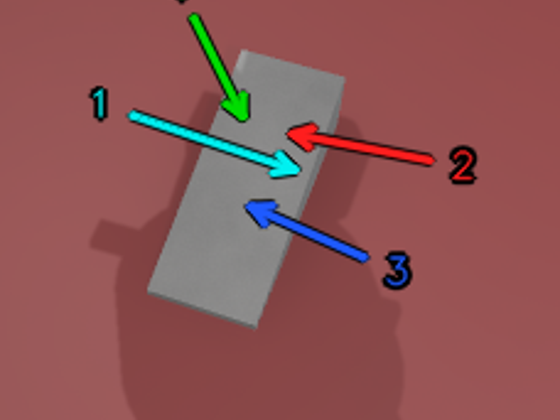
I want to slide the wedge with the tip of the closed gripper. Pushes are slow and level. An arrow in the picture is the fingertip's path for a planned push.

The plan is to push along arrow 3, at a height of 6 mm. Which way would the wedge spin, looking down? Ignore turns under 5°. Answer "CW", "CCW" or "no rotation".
CW
